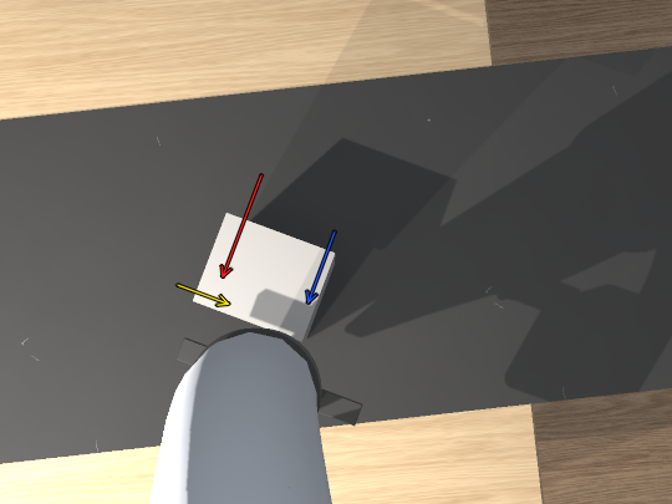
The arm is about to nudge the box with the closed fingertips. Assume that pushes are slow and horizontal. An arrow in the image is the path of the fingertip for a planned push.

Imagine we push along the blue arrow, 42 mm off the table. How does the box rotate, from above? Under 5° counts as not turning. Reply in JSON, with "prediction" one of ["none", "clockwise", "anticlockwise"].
{"prediction": "clockwise"}
